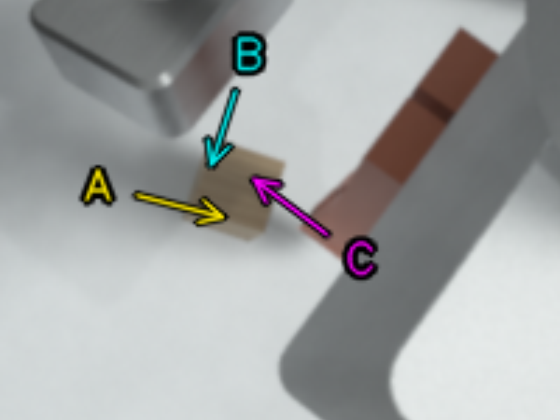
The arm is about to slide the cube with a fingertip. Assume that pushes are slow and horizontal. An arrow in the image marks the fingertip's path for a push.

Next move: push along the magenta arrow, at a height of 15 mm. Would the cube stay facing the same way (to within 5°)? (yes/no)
no
